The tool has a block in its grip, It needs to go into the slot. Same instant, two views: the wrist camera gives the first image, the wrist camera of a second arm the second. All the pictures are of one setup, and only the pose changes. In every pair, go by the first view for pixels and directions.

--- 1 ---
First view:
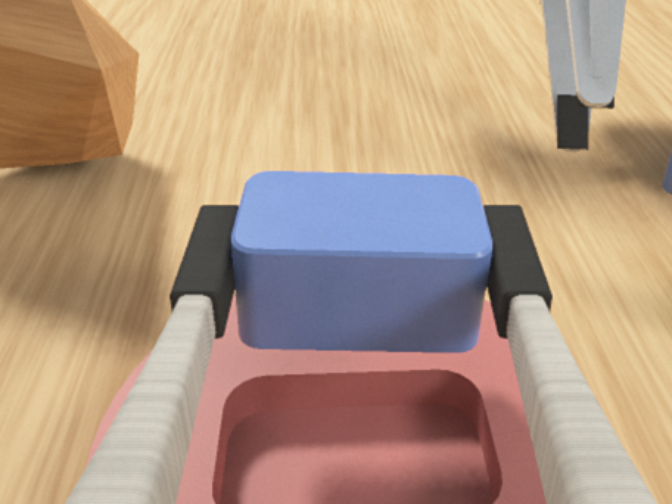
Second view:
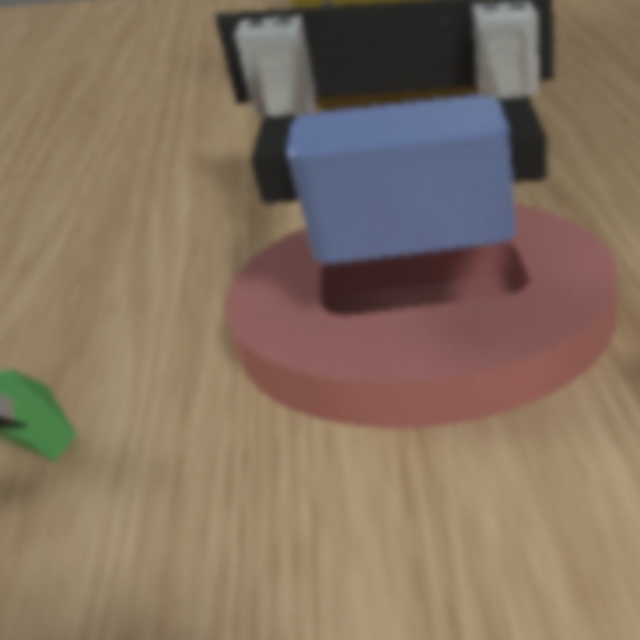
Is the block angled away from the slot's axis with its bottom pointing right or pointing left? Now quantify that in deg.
1.2 degrees left
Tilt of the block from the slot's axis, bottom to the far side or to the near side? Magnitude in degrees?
0.4 degrees to the far side

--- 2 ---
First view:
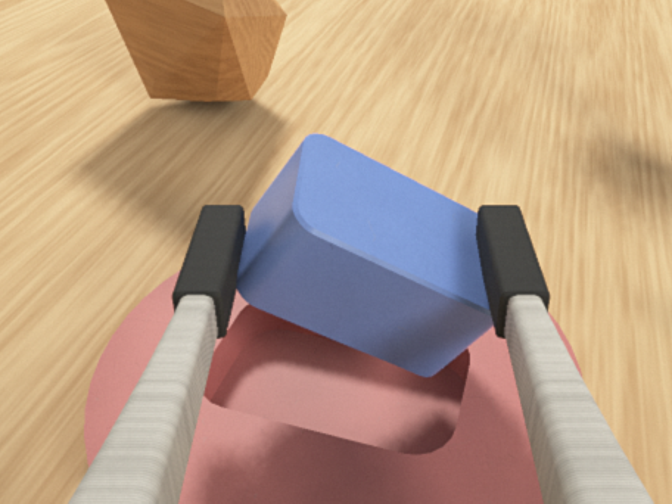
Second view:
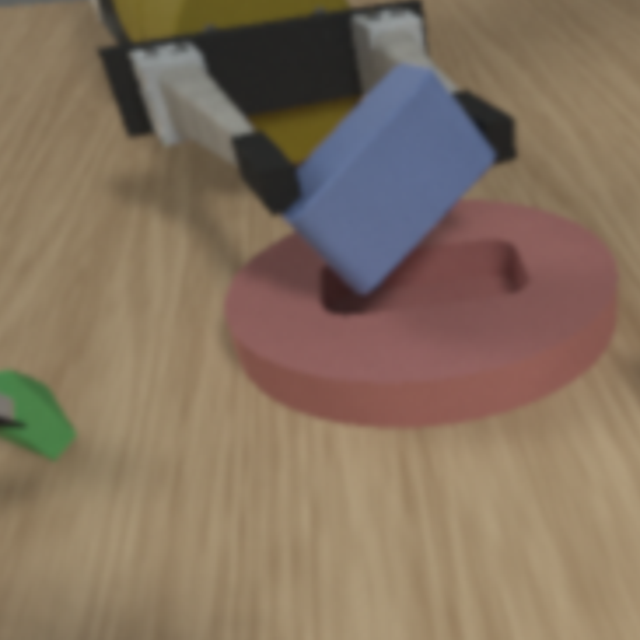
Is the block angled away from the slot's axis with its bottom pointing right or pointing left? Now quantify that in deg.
31.4 degrees left
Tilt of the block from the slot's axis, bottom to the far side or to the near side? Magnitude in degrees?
12.0 degrees to the far side

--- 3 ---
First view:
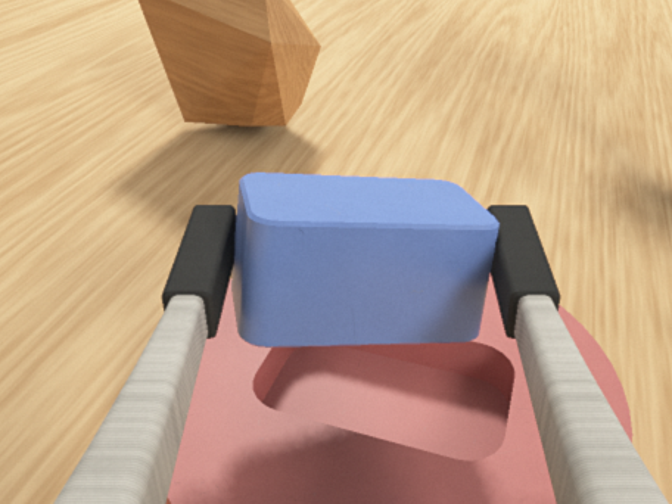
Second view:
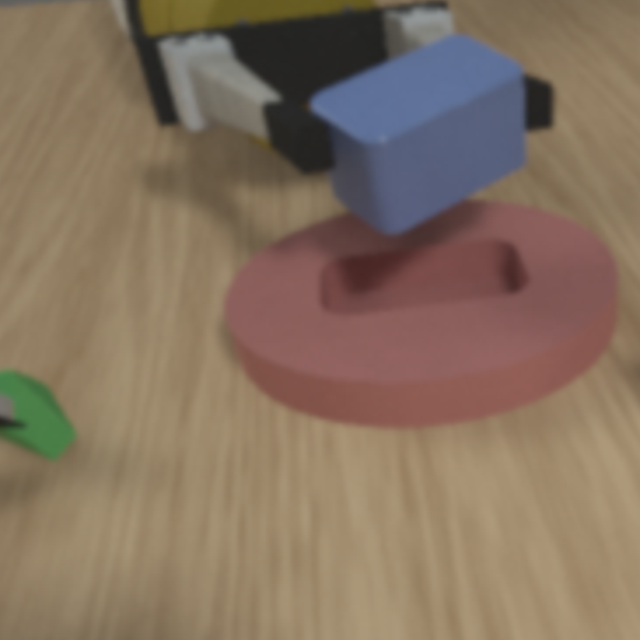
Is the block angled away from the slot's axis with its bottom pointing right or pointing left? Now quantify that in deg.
4.7 degrees left
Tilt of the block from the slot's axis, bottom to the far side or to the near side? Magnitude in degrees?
10.8 degrees to the near side
